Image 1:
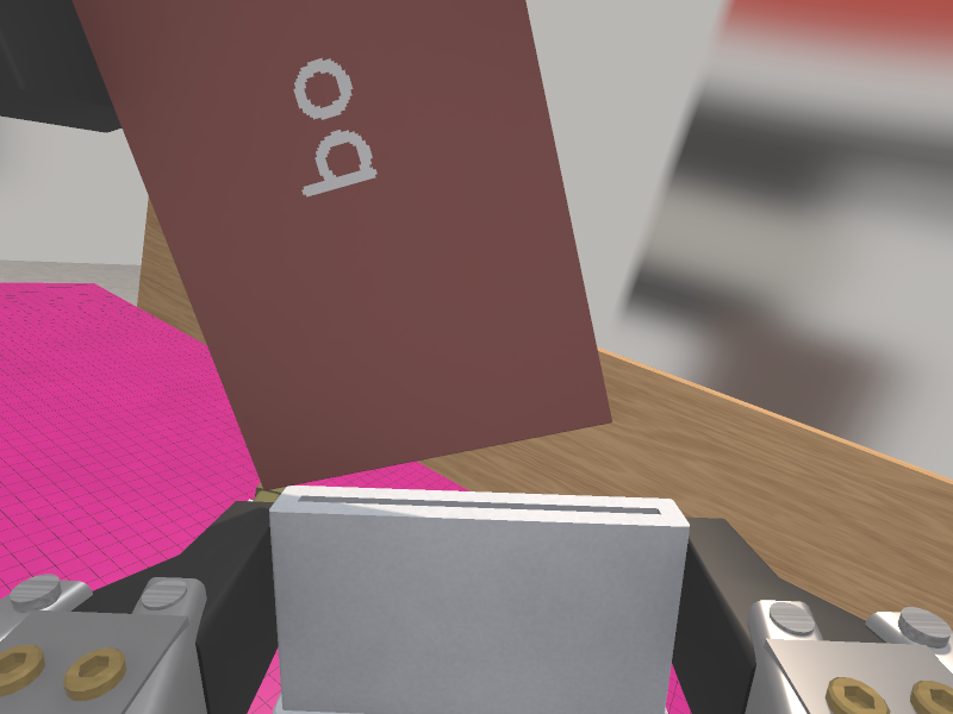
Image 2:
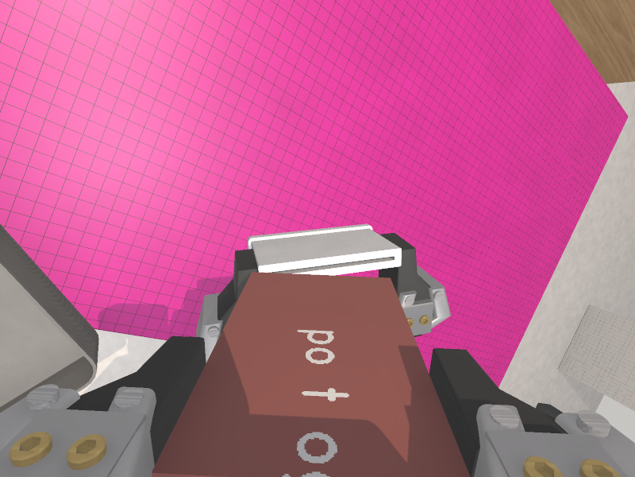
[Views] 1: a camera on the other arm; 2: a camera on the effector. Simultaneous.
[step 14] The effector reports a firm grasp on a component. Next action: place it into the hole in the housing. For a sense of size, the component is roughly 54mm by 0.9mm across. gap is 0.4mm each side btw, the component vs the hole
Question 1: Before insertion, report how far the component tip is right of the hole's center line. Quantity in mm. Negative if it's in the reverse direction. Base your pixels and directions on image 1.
-7

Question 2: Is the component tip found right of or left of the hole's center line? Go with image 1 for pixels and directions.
left

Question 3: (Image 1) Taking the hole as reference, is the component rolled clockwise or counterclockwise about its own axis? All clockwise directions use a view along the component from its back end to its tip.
clockwise

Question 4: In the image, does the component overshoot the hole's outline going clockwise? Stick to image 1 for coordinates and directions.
Yes.
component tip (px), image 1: (430, 457)
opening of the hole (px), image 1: (478, 504)
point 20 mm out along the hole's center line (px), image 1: (482, 378)
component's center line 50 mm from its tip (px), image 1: (323, 104)
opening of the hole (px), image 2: (333, 266)
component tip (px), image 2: (320, 275)
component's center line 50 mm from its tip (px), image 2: (317, 353)
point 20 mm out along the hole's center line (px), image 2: (349, 284)
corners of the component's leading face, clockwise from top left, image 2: (255, 271), (386, 277), (386, 279), (255, 274)
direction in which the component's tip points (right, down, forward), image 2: [0.03, -0.31, 0.95]
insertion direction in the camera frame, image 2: [-0.25, -0.26, 0.93]
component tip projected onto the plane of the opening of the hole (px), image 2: (316, 269)
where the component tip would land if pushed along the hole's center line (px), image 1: (429, 504)

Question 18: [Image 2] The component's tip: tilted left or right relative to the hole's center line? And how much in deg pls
right, 16°

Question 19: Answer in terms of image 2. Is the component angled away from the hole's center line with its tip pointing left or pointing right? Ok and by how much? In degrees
right, 16°
